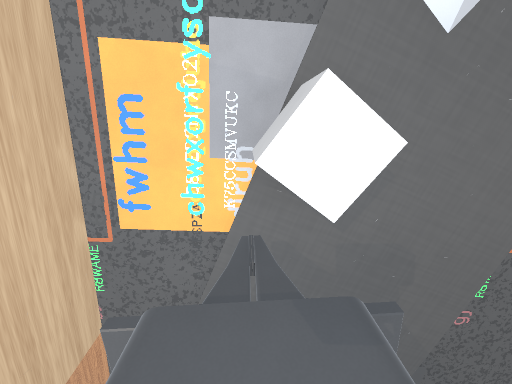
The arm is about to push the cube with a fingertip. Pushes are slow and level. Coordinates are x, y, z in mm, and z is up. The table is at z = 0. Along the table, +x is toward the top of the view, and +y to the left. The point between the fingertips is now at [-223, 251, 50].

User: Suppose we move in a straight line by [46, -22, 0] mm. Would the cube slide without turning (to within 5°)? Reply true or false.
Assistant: false

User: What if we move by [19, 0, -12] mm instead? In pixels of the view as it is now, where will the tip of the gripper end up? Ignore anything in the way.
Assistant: [250, 205]

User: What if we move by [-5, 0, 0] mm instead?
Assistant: [251, 247]

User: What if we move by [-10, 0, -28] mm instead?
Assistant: [250, 234]

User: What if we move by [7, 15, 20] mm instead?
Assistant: [224, 247]

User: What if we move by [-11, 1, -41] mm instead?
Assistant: [249, 229]

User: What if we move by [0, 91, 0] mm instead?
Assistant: [103, 243]

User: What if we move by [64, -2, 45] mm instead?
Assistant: [258, 144]

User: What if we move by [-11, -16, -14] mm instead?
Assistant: [273, 244]
